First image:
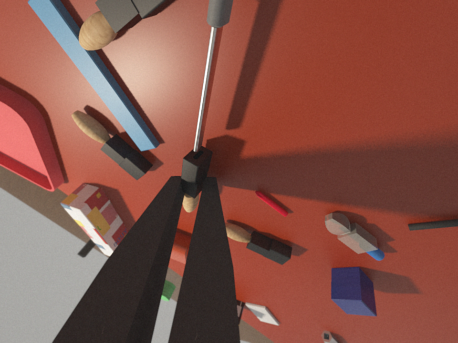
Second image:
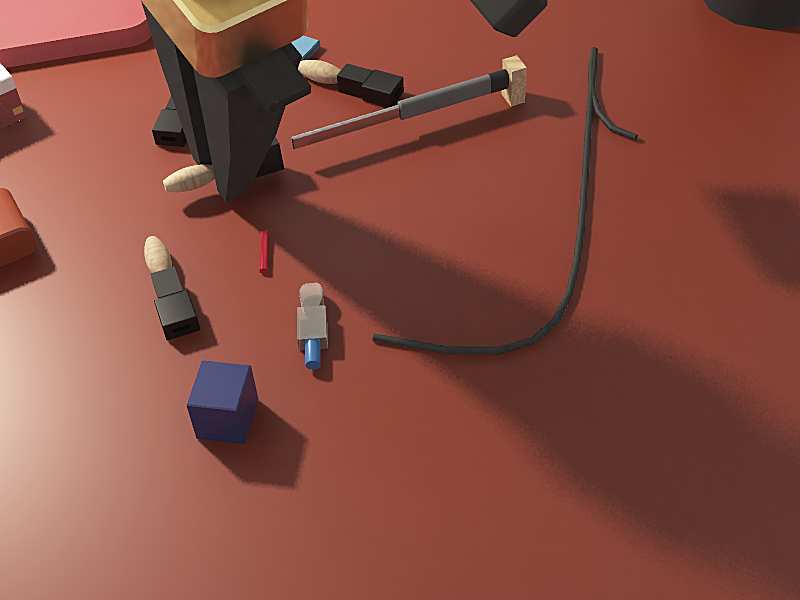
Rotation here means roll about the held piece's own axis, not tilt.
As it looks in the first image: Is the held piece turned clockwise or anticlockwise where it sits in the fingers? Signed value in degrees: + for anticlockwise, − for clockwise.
-26

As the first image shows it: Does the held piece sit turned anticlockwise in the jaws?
no

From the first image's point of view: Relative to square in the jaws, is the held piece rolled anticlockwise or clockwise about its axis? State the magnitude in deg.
clockwise, 26°

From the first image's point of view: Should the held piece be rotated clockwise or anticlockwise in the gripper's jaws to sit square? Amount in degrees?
anticlockwise, 26°
